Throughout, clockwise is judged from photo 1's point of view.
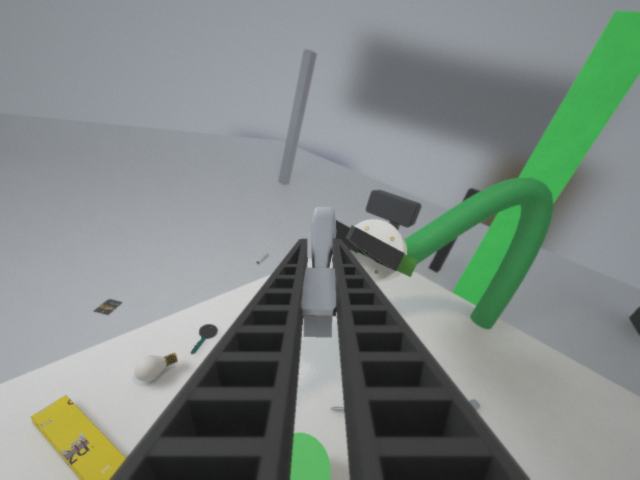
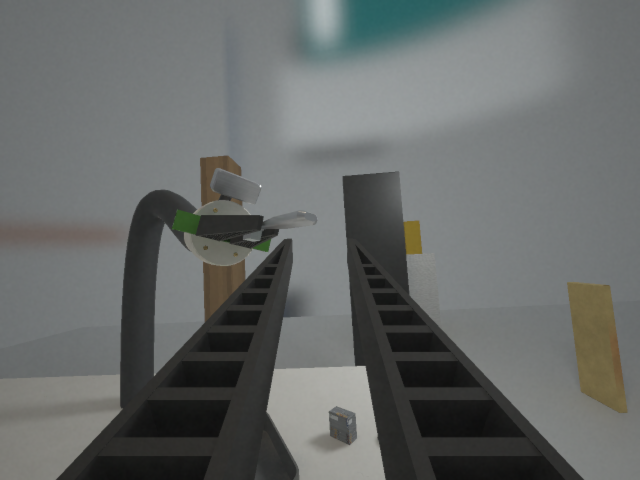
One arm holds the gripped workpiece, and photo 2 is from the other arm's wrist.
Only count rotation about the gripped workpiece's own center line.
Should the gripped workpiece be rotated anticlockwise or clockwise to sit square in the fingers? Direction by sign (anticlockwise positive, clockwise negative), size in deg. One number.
1
